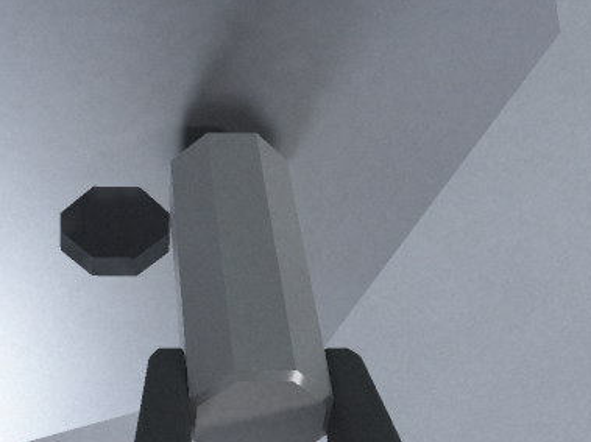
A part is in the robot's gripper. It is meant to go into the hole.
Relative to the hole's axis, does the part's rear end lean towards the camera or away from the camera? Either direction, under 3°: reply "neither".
away

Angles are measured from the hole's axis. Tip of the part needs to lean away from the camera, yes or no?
Yes

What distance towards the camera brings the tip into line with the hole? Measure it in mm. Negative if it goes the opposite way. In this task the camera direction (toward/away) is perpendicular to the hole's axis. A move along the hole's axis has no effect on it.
-6.9

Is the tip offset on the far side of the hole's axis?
no
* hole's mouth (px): [115, 232]
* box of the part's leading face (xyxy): [174, 134, 279, 215]
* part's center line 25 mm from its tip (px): [254, 386]
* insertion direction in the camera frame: [0.00, -0.64, 0.77]
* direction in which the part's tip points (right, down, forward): [-0.01, -0.71, 0.71]
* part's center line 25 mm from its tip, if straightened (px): [253, 363]
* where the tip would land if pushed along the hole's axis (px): [224, 163]
